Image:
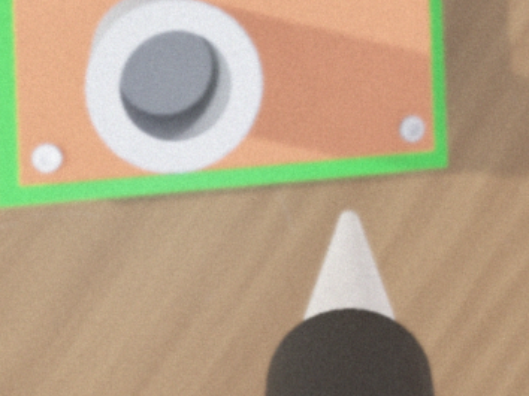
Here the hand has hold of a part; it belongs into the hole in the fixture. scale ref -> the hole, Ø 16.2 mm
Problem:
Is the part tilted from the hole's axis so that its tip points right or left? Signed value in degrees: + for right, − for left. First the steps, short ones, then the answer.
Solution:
Tip at x=349, y=219
20 mm back along its center line: x=349, y=319
If it were straight, that would be at x=404, y=275
The difference has a component of 51.9 px left
At about 10.94 px/mm, that's 51.9 / 10.94 = 4.7 mm
Its tail end leans asin(4.7 / 20) = 14° that way, so its tip points right
Answer: 14
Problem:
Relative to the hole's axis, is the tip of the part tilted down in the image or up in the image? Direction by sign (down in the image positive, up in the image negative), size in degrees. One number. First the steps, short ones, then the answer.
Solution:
Tip at x=349, y=219
20 mm back along its center line: x=349, y=319
If it were straight, that would be at x=404, y=275
The difference has a component of 43.3 px down in the image
At about 11.37 px/mm, that's 43.3 / 11.37 = 3.8 mm
Its tail end leans asin(3.8 / 20) = 11° that way, so its tip points up in the image
Answer: -11
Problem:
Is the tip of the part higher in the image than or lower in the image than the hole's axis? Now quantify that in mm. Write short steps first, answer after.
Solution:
Tip at x=349, y=219, hole at x=176, y=85
Gap along the axis ≈ 40.6 mm
Pushed straight in, it lands at x=282, y=153
Its miss has a component of 71.0 px down in the image
Scale that way ≈ 6.84 px/mm
Offset = 71.0 / 6.84 = 10.4 mm
Answer: Lower, 10.4 mm
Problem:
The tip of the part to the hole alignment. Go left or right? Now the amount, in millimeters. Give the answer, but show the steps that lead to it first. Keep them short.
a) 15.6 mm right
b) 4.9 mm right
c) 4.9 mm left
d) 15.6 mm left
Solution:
Tip at x=349, y=219, hole at x=176, y=85
Gap along the axis ≈ 40.6 mm
Pushed straight in, it lands at x=282, y=153
Its miss has a component of 106.7 px right
Scale that way ≈ 6.82 px/mm
Offset = 106.7 / 6.82 = 15.6 mm
Answer: d
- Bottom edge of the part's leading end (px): x=349, y=228
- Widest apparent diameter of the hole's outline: 114 px
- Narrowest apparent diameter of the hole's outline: 110 px
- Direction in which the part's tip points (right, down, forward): [0.00, -0.18, 0.98]
